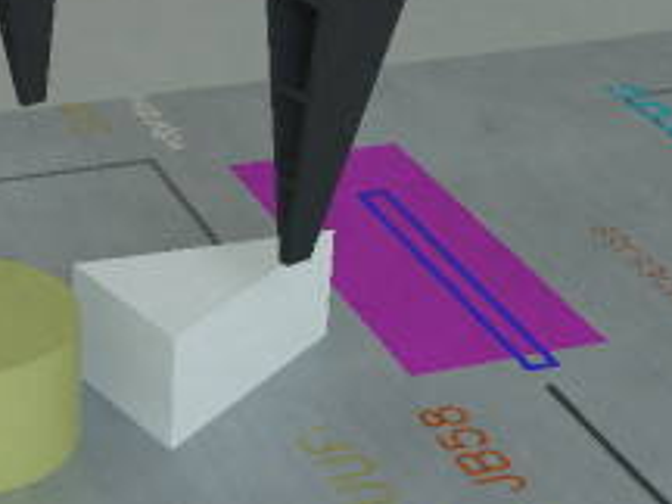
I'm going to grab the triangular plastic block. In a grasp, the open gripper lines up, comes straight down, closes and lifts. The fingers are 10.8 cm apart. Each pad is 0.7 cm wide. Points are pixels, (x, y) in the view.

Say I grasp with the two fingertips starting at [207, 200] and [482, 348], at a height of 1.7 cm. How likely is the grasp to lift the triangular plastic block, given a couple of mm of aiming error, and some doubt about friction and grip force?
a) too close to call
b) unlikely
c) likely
a
